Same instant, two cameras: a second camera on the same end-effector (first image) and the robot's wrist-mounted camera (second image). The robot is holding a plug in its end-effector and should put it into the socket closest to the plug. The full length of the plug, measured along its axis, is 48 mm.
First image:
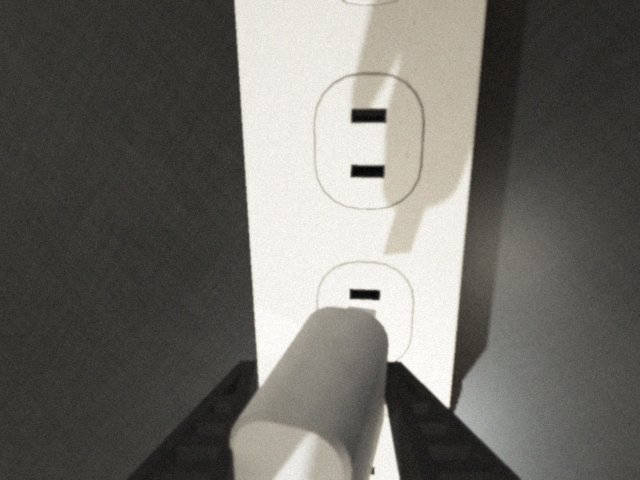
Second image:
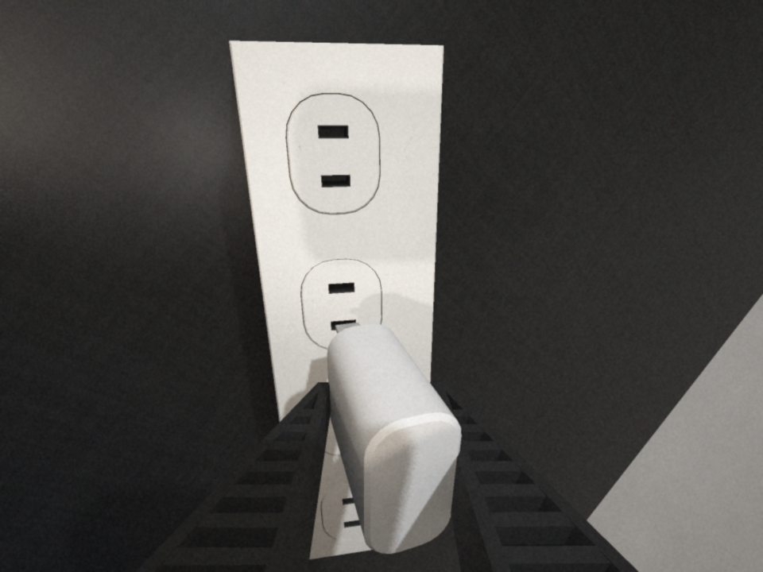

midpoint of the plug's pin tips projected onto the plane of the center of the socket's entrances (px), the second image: (343, 319)
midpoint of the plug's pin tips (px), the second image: (347, 346)

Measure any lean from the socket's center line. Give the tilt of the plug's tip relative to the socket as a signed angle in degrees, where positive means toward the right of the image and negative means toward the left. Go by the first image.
+10°
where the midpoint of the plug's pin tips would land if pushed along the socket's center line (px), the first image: (363, 301)

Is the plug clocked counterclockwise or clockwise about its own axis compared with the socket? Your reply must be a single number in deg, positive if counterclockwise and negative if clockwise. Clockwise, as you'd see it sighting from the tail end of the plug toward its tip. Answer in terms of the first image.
-1
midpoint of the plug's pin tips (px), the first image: (361, 335)
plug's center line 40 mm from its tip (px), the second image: (396, 453)

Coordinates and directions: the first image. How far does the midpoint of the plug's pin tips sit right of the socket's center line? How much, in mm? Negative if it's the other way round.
0
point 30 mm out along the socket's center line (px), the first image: (359, 387)
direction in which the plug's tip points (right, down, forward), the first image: [0.28, -0.30, 0.91]
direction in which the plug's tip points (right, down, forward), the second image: [-0.31, -0.35, 0.88]
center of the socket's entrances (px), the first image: (364, 316)

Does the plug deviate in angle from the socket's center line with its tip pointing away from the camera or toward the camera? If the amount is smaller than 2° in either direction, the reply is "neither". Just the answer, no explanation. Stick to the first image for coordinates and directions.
neither
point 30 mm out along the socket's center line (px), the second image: (348, 356)
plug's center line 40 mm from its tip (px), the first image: (306, 465)
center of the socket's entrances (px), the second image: (342, 306)
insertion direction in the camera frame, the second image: [-0.14, -0.35, 0.93]

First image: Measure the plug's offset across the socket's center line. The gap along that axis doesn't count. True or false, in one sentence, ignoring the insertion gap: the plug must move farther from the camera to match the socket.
True, it must move farther from the camera.
